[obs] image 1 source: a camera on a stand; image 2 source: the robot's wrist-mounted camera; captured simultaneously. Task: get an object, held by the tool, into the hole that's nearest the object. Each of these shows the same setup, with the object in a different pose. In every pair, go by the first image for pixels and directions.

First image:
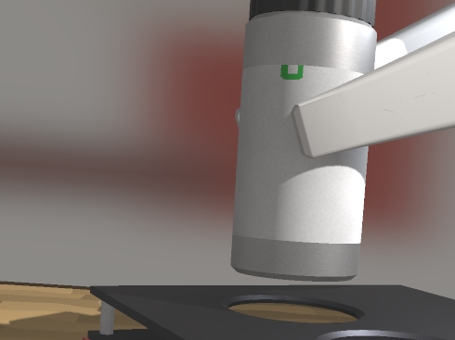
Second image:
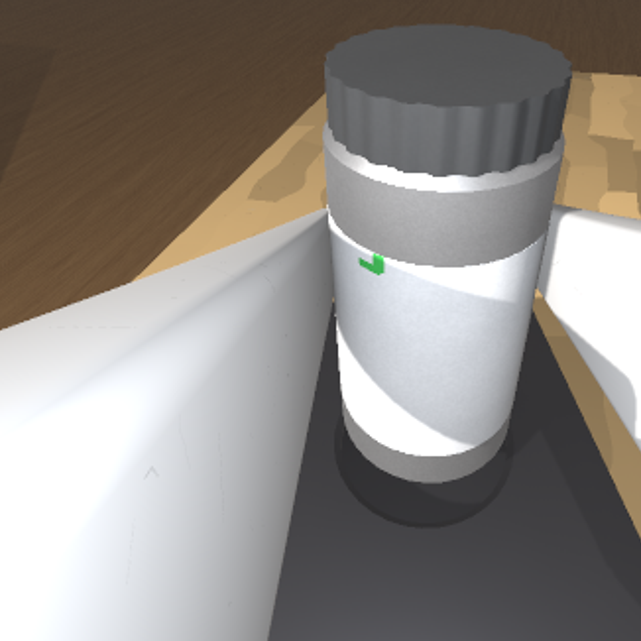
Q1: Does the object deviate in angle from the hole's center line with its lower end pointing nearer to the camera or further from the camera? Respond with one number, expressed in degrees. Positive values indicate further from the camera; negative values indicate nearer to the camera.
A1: -2
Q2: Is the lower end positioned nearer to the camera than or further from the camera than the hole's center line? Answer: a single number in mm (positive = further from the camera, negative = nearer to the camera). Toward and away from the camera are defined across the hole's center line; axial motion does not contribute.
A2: 0.3
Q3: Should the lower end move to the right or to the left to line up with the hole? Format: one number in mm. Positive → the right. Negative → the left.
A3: 0.9

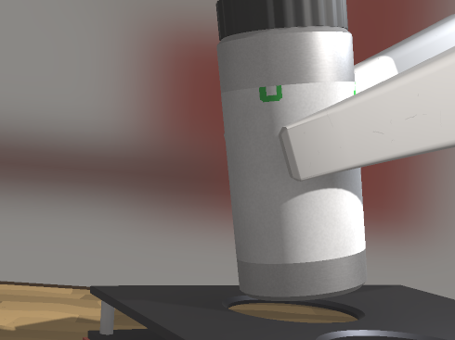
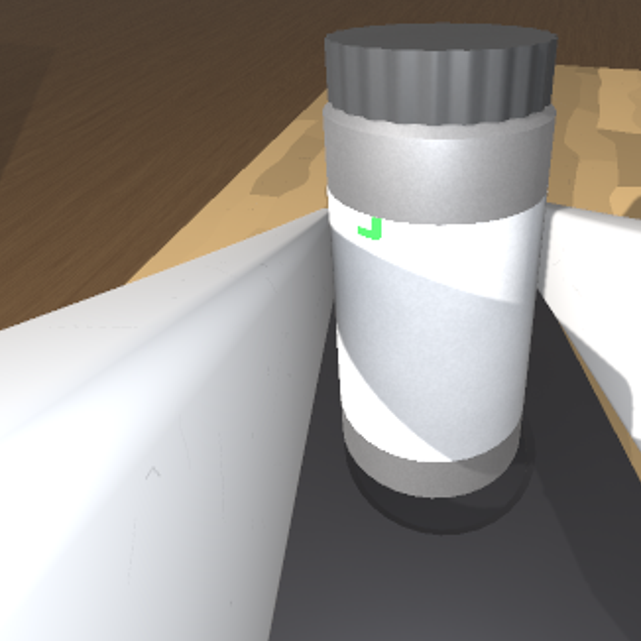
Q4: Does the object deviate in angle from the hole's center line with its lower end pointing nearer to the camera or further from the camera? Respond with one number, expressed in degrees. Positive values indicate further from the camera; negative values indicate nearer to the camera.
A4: 3
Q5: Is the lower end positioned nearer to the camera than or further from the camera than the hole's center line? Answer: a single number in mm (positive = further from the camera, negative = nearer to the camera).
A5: -1.3
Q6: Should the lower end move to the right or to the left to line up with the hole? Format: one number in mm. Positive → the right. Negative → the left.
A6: -3.1

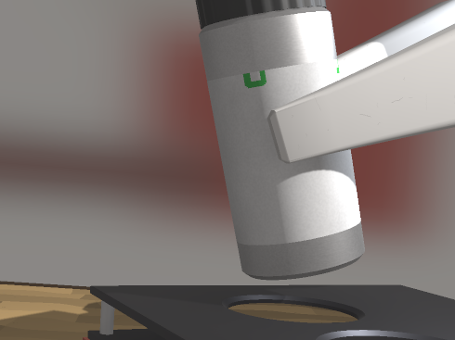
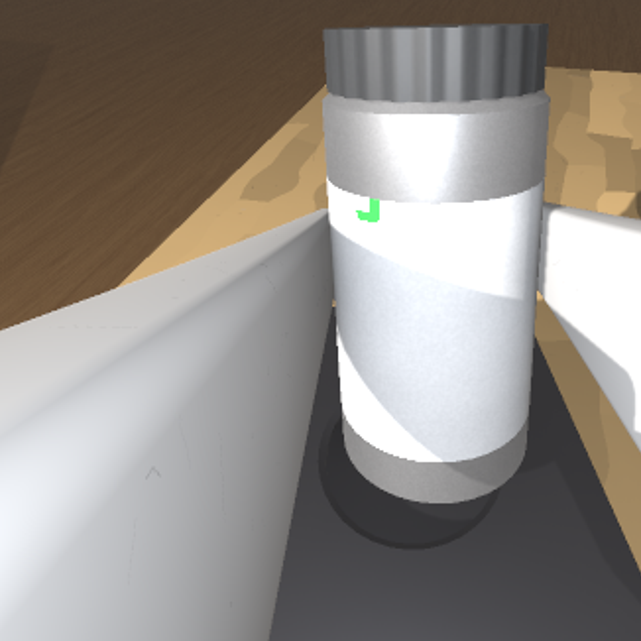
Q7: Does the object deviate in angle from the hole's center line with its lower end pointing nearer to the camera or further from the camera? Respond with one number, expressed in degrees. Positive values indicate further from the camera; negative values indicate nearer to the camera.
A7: 6
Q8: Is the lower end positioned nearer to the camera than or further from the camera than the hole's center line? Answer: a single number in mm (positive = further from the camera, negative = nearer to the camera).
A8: 7.8
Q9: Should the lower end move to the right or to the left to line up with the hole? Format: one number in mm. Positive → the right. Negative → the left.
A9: -2.4

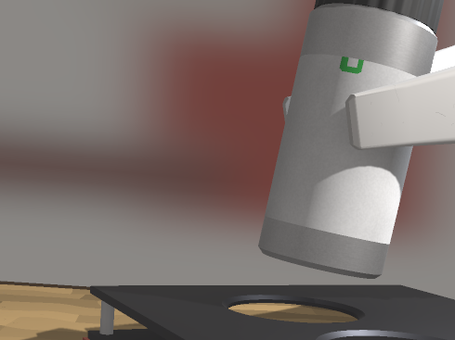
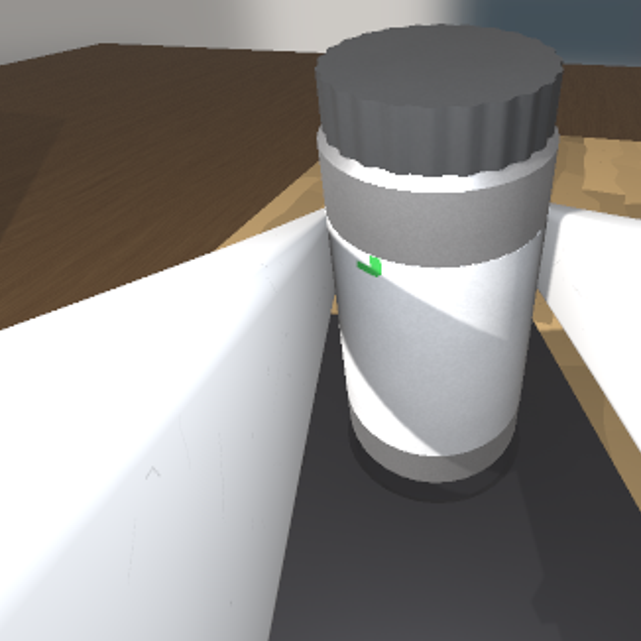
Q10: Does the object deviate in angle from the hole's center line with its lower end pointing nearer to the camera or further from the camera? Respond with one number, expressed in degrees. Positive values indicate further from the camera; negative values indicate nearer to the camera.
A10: -2
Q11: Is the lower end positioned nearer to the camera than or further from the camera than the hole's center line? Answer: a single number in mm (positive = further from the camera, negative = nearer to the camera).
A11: 2.7
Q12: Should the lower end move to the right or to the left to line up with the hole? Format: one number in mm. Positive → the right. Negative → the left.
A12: -7.9
